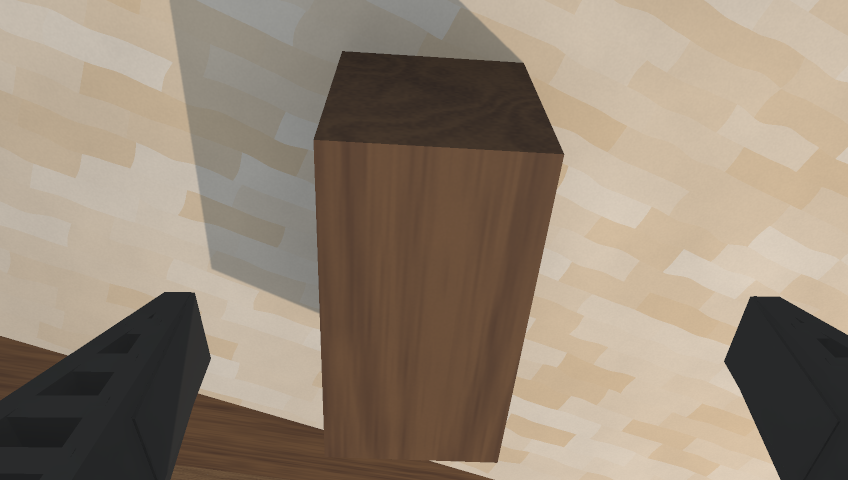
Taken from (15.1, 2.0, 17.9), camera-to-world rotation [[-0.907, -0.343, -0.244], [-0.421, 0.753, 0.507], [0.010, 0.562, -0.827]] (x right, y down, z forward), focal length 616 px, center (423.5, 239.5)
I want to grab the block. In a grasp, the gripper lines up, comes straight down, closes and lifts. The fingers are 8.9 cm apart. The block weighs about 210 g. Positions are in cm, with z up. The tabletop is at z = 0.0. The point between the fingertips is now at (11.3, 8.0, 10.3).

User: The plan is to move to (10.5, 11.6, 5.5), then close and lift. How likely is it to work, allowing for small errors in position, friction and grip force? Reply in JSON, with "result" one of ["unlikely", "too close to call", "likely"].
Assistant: {"result": "likely"}

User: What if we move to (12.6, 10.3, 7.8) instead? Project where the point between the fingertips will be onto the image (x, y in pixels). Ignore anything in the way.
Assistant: (359, 306)
